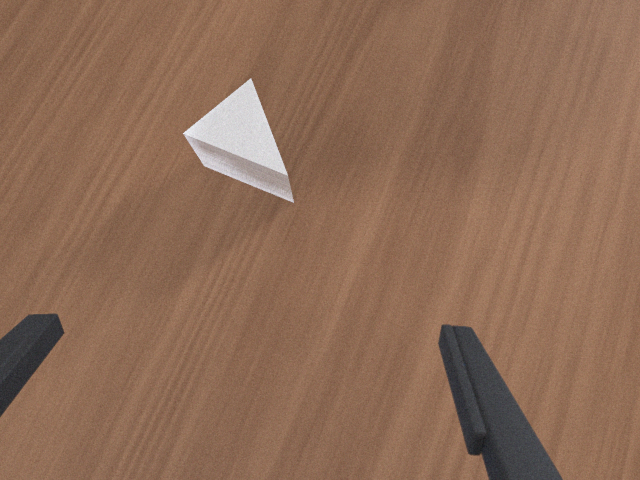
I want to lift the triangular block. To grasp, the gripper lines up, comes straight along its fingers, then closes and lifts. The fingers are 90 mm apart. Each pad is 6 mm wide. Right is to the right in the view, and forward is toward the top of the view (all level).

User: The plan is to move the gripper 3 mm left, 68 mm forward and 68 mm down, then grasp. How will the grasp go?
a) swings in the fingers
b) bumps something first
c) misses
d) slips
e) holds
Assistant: e
